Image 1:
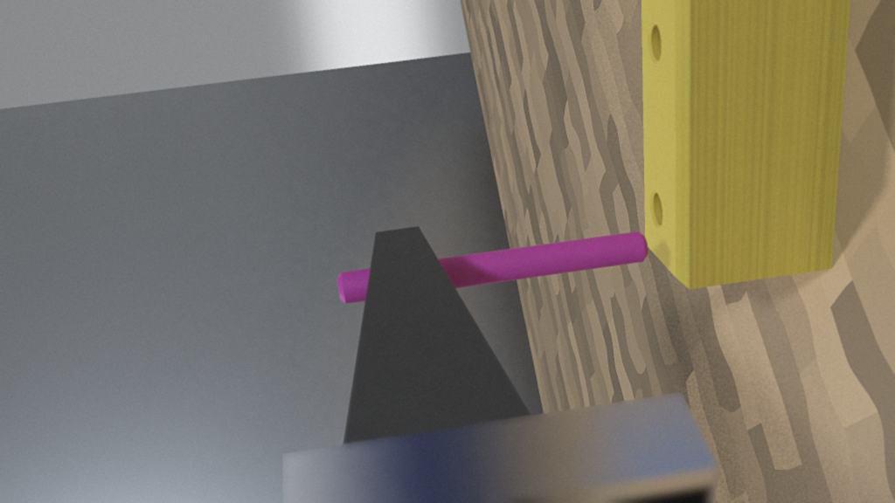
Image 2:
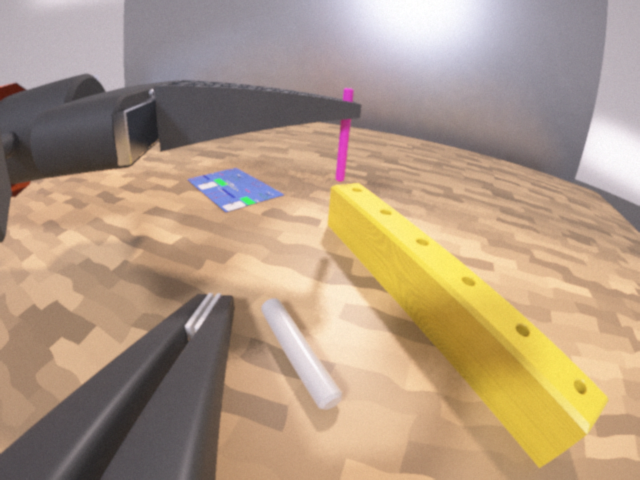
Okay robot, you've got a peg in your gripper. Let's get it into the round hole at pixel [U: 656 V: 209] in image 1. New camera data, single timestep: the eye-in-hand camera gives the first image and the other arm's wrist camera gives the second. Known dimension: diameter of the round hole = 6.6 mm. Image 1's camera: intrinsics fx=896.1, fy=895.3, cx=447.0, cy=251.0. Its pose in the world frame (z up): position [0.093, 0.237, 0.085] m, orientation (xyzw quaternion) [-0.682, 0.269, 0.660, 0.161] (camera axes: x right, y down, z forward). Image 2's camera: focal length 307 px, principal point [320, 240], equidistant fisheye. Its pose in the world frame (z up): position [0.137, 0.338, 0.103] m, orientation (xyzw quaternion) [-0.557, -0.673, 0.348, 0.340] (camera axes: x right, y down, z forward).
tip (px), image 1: [644, 246]
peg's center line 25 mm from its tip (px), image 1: [512, 264]
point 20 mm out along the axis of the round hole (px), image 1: [557, 222]
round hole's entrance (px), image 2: [357, 189]
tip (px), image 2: [339, 180]
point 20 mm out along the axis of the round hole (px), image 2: [360, 160]
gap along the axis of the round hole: 6.4 mm
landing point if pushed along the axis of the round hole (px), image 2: [338, 190]
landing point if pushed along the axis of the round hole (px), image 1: [678, 241]
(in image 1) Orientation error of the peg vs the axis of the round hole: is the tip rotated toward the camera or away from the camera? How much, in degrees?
0°
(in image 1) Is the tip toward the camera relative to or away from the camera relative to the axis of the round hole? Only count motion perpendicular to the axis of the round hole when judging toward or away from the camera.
toward
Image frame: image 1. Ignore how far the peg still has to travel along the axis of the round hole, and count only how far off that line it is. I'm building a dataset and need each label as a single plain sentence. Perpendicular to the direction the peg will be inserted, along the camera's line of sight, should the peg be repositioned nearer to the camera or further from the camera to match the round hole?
It should be repositioned further from the camera.
